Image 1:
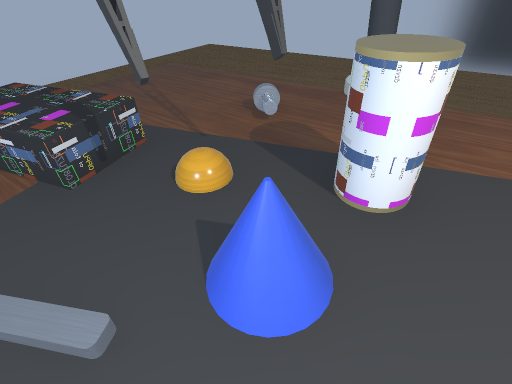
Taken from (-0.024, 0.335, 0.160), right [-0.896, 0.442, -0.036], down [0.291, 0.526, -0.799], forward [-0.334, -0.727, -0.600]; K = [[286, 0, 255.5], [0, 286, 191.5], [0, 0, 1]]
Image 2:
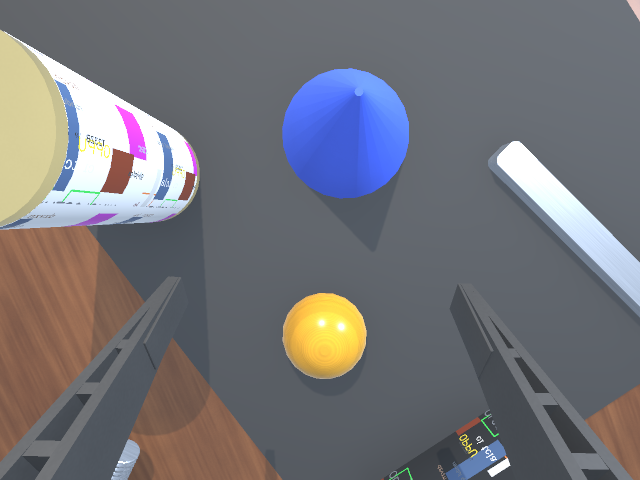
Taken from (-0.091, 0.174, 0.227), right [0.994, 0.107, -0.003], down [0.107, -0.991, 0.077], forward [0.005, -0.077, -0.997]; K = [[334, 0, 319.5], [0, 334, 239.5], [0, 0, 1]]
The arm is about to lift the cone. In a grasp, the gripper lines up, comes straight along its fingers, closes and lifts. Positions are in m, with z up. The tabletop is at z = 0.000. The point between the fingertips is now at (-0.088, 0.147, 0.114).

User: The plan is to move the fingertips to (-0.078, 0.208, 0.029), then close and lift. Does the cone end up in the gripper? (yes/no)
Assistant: no

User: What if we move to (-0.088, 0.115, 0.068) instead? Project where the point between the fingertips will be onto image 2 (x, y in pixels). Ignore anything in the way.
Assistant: (312, 334)

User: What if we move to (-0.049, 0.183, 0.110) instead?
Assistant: (444, 201)

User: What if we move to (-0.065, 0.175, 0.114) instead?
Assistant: (397, 218)
